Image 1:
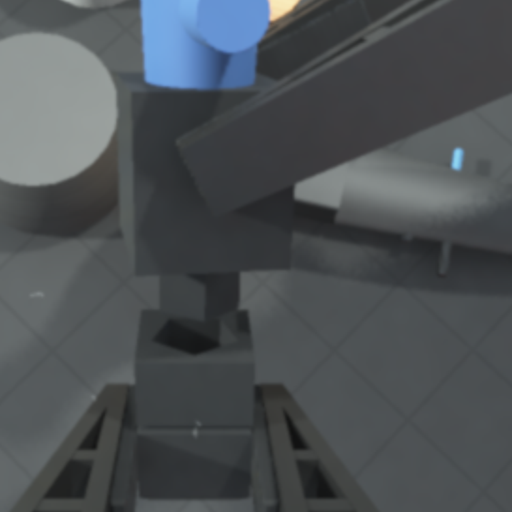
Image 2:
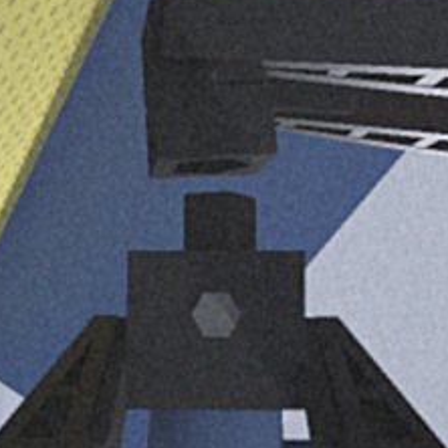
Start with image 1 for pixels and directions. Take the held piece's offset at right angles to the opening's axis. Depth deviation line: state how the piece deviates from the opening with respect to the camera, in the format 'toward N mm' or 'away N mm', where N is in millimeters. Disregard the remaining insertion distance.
toward 1 mm
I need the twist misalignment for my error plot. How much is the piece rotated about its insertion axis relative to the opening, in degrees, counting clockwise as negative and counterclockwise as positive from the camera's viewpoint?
9°
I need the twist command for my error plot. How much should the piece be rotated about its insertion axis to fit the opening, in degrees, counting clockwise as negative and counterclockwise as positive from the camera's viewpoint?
-9°
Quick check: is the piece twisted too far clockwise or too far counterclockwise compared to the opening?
counterclockwise
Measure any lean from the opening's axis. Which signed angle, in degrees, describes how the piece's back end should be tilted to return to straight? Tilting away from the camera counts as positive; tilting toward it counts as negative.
-4°
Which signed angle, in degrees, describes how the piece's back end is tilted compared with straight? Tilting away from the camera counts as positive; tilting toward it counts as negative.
+4°
